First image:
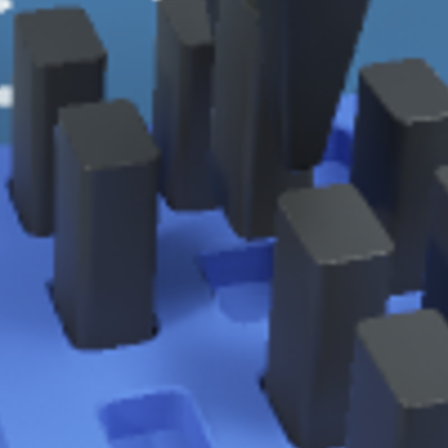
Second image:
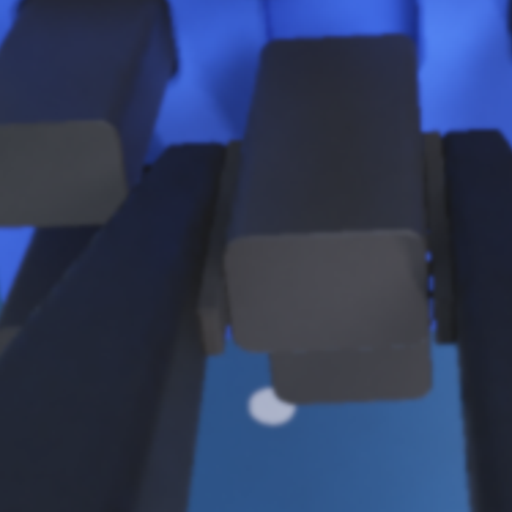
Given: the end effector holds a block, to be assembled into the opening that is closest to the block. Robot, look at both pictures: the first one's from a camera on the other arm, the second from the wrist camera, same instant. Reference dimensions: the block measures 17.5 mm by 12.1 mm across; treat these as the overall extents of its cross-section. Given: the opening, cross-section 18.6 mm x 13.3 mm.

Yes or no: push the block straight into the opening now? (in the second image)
Yes. It's lined up and straight, so slide it straight in.
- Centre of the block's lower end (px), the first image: [258, 205]
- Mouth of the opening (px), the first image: [252, 280]
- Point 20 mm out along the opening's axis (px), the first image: [259, 173]
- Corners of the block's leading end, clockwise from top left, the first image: [203, 180], [275, 169], [314, 231], [239, 244]
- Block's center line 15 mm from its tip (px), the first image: [263, 122]
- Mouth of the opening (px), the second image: [342, 29]
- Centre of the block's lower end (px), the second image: [340, 83]
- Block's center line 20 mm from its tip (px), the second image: [335, 177]
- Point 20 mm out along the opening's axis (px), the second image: [337, 108]
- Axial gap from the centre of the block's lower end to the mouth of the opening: 14.2 mm
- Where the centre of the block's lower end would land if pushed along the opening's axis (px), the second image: [343, 29]
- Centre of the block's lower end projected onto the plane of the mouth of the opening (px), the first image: [253, 281]

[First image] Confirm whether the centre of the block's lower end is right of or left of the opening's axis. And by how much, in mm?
Right, 0.1 mm
